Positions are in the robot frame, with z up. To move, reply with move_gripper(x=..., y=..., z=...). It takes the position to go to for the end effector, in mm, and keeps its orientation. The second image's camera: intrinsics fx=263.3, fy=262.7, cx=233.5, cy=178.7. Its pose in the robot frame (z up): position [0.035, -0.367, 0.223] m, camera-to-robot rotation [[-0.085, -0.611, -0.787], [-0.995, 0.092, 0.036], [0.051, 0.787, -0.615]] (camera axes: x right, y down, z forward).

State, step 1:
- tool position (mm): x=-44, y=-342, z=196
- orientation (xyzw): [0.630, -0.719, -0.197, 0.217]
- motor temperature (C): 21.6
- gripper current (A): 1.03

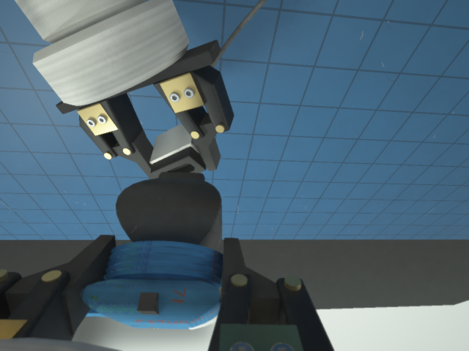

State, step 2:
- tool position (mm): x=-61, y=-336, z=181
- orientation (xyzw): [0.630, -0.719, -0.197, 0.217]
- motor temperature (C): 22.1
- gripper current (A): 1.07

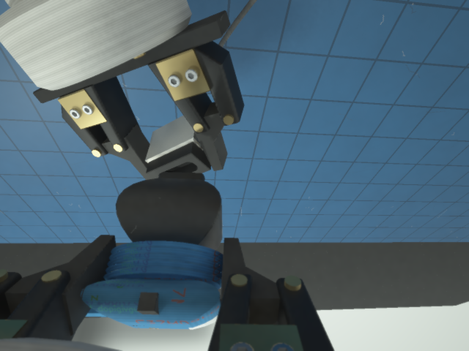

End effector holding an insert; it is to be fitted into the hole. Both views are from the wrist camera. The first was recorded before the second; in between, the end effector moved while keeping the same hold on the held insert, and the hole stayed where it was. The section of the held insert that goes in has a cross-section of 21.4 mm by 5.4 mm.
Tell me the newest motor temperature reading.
22.1 C
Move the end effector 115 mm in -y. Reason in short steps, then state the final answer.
Now at x=-61, y=-336, z=181
Move by x=0, y=-115, z=0
x: -61 + 0 = -61
y: -336 - 115 = -451
z: 181 + 0 = 181
So: move_gripper(x=-61, y=-451, z=181)
